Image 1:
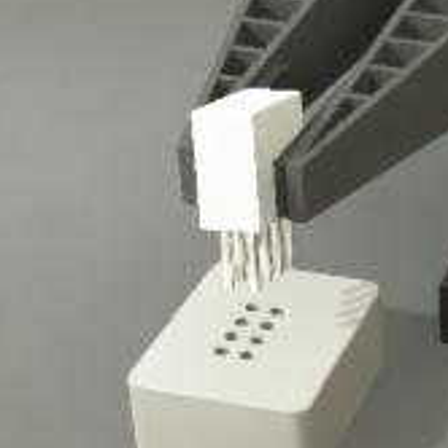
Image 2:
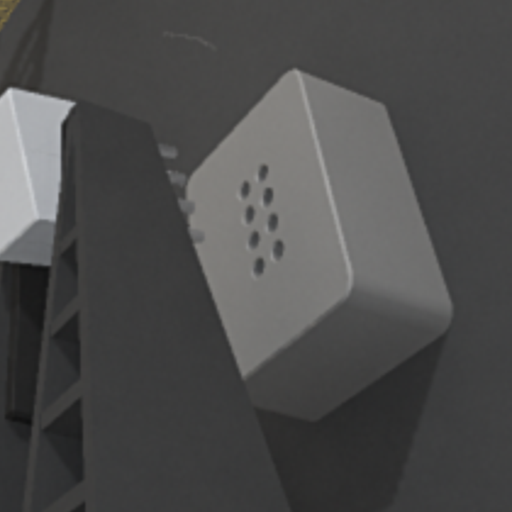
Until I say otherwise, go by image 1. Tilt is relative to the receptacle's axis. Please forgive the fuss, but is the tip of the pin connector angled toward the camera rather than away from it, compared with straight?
Yes
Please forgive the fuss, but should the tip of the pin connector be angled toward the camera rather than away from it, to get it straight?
No
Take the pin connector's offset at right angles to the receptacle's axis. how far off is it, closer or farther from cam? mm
closer, 3 mm
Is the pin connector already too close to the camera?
Yes
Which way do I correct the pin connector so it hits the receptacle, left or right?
left
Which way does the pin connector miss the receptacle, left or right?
right
